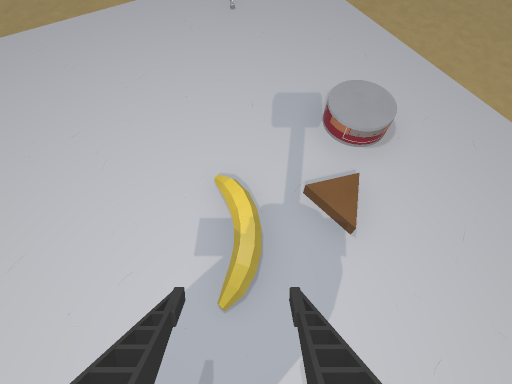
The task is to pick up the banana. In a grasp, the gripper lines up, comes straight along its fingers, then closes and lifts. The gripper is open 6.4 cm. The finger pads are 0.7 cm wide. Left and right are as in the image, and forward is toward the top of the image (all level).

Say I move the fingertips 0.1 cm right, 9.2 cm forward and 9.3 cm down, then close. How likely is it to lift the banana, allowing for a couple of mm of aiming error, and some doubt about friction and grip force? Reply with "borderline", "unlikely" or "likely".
borderline

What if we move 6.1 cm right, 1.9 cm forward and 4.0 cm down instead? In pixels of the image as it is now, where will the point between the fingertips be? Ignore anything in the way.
(319, 276)

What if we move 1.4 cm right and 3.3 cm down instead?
(259, 301)

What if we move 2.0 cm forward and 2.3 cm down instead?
(239, 270)
